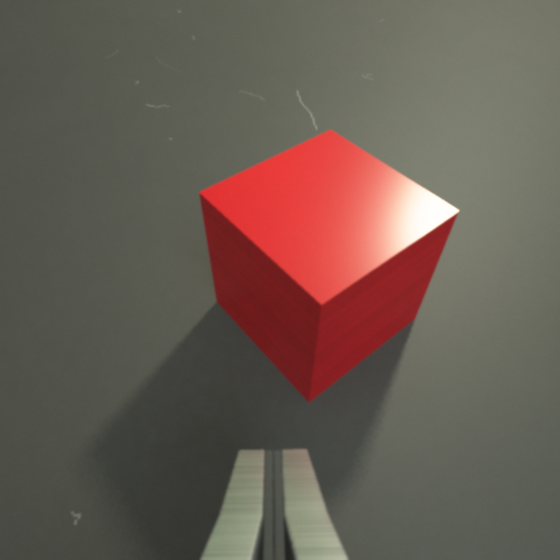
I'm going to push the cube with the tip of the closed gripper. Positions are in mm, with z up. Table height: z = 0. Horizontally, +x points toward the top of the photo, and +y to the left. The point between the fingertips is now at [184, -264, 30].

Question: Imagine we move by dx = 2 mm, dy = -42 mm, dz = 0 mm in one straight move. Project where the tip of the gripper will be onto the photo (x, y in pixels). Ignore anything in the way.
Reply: [491, 479]

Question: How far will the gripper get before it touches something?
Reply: All the way

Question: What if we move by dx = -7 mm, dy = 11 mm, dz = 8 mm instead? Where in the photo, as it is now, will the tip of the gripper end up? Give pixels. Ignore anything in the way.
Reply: [205, 522]

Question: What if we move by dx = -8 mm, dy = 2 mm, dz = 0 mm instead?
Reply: [261, 534]
